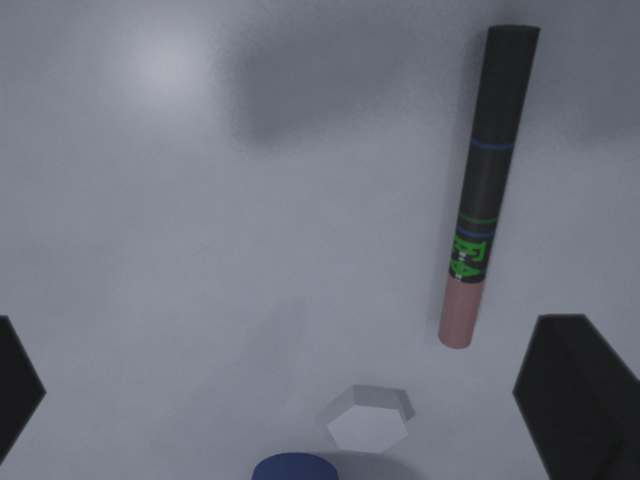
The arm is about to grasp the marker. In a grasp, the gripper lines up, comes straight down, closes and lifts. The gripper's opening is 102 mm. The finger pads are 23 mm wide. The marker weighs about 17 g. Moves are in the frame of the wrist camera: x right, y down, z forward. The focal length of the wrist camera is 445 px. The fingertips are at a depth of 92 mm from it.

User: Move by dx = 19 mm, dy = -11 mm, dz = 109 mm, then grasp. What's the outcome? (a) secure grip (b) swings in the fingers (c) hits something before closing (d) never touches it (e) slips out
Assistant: c
